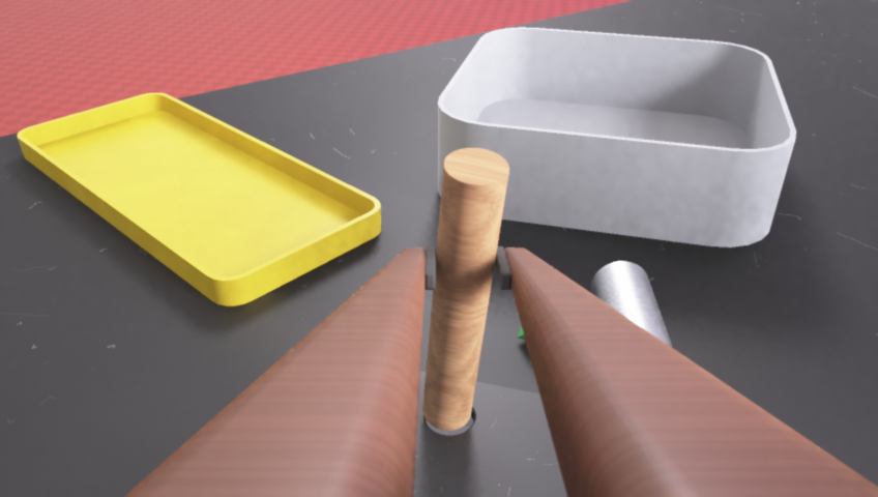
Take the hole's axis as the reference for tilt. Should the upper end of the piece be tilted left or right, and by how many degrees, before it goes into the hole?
Left, 4 degrees
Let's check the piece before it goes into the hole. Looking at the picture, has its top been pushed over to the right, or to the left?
Right
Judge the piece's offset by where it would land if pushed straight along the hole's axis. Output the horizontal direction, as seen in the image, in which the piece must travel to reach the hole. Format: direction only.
right
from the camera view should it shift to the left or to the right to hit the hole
to the right
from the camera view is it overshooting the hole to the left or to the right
to the left
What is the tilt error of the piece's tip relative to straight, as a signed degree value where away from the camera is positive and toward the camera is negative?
+8°
